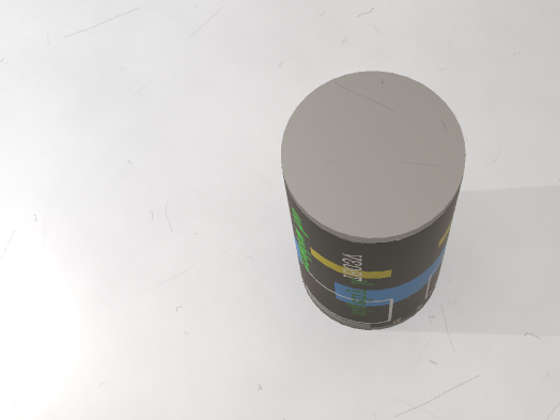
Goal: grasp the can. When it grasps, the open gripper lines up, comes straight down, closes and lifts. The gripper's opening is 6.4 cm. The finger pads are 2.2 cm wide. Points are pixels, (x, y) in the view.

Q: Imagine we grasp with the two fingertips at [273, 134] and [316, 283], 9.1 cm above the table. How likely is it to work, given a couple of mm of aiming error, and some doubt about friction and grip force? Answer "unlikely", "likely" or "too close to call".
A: too close to call
